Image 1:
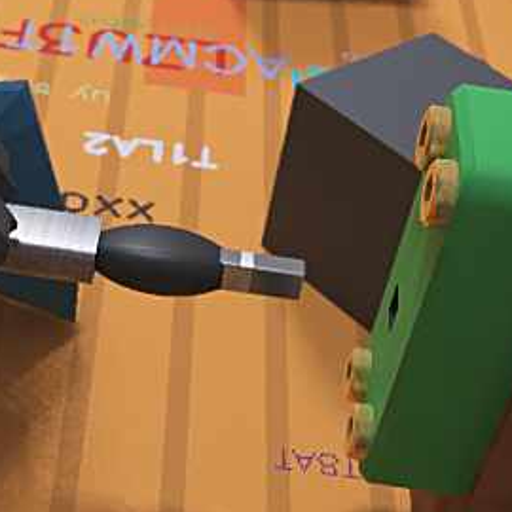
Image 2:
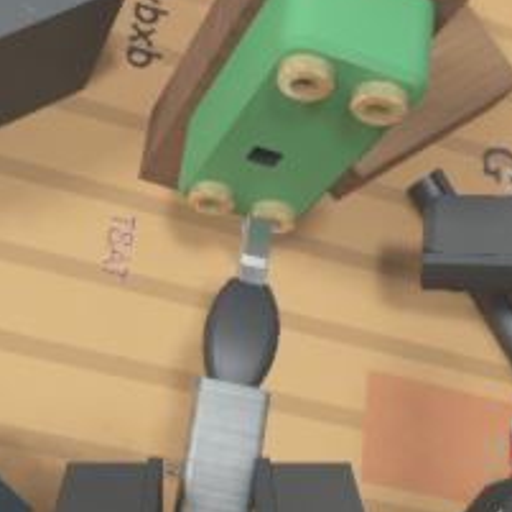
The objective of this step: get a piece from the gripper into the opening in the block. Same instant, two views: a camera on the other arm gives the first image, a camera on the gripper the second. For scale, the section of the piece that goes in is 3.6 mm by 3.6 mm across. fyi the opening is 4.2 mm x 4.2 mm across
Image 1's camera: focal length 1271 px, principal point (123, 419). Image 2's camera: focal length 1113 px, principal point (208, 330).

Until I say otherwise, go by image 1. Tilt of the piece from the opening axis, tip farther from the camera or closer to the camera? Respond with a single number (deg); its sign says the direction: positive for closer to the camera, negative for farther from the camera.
0
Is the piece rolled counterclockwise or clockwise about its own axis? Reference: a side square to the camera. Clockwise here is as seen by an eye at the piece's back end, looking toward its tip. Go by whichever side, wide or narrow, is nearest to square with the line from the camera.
clockwise
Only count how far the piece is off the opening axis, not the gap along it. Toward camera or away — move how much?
1.3 mm away from the camera.
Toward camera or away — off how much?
1.3 mm toward the camera.
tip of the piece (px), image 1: (301, 280)
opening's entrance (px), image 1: (393, 308)
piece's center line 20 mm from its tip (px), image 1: (126, 255)
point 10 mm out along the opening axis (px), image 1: (306, 295)
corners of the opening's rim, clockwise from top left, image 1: (397, 282), (398, 306), (389, 333), (388, 310)
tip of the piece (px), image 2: (258, 222)
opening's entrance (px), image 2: (264, 157)
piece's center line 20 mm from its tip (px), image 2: (236, 364)
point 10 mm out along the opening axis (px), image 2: (254, 221)
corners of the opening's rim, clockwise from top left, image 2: (255, 145), (284, 154), (272, 168), (245, 159)
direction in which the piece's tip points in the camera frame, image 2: [0.16, -0.92, 0.37]
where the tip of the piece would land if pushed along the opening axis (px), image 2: (270, 150)
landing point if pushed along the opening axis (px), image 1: (397, 295)
